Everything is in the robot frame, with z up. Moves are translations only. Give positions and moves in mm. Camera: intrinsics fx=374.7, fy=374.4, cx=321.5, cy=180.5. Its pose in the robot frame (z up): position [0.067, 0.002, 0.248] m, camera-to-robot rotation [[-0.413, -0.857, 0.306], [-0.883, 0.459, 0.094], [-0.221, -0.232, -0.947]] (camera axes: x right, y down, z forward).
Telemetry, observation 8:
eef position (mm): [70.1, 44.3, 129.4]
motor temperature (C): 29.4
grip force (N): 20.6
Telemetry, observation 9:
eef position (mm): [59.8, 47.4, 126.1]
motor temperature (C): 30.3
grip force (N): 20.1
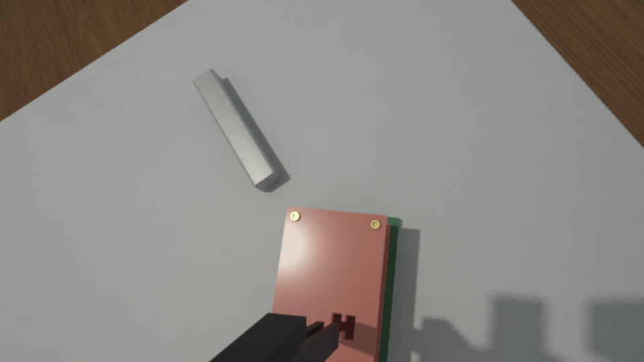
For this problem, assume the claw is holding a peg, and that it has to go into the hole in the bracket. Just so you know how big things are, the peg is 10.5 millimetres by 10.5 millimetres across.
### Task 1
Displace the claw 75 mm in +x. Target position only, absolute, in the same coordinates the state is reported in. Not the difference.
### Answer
[134.8, 47.4, 126.1]
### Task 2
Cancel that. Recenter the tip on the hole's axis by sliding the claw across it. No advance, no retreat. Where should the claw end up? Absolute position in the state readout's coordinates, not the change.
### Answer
[58.8, 43.9, 126.1]
